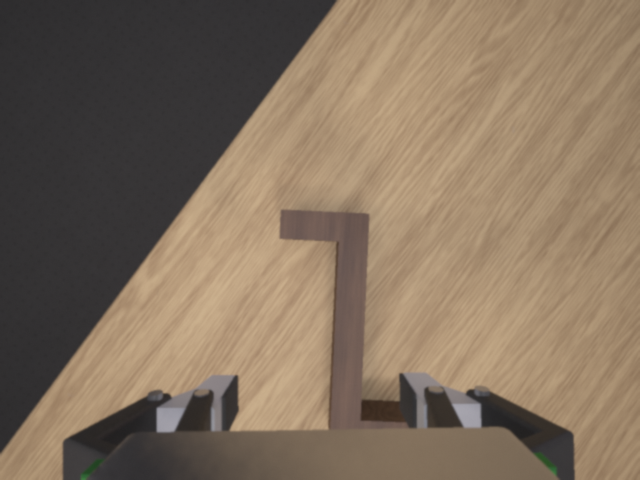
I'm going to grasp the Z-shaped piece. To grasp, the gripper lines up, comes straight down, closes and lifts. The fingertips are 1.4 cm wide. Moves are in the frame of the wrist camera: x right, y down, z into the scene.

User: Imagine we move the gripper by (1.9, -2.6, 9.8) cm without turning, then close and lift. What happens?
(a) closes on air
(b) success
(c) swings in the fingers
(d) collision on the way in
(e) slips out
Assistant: b

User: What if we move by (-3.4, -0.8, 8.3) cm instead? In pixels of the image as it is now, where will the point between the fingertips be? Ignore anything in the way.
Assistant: (266, 319)

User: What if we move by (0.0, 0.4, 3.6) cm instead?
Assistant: (319, 366)
